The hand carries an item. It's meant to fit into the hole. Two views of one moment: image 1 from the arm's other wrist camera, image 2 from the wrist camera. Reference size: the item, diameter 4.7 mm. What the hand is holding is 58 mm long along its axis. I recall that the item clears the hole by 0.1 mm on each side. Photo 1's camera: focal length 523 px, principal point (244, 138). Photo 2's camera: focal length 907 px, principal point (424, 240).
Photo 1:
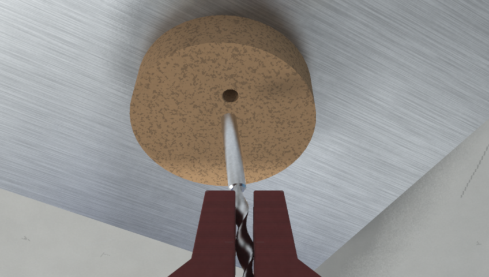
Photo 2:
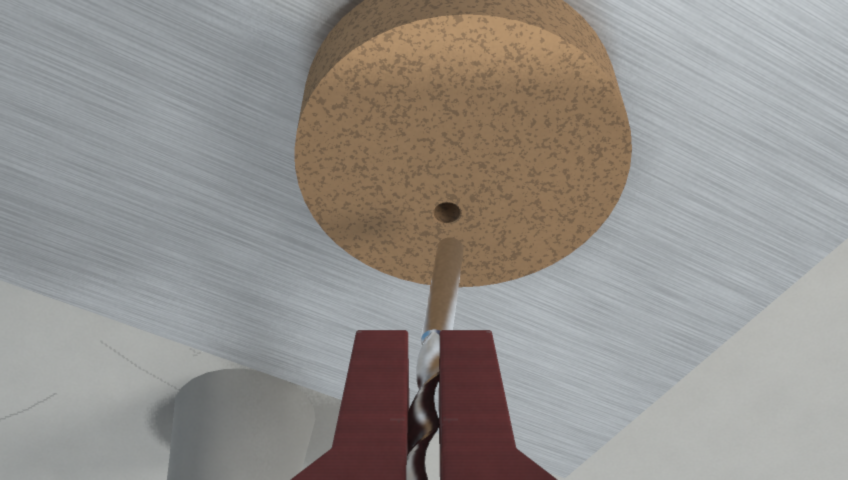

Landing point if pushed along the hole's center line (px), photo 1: (229, 97)

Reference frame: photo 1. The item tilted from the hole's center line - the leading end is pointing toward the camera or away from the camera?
Toward

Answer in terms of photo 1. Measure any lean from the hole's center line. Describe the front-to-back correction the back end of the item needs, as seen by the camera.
Leaning toward the camera
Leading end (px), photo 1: (228, 117)
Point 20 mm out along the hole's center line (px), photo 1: (229, 139)

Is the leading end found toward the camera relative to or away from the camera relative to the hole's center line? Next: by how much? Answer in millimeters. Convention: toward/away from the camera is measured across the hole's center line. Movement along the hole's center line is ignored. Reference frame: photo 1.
Away, 0.4 mm

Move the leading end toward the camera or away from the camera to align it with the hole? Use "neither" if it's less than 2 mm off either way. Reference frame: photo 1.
neither
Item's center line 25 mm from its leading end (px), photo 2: (436, 338)
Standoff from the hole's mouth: 9.8 mm
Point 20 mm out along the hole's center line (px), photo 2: (449, 288)
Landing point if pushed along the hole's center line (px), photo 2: (449, 211)
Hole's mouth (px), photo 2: (446, 213)

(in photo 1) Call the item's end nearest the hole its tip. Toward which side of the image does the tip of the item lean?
Left
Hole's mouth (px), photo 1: (230, 96)
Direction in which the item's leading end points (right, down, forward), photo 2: [0.11, -0.56, 0.82]
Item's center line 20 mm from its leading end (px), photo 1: (235, 170)
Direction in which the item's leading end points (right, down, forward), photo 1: [-0.11, -0.75, 0.65]
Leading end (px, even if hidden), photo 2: (450, 247)
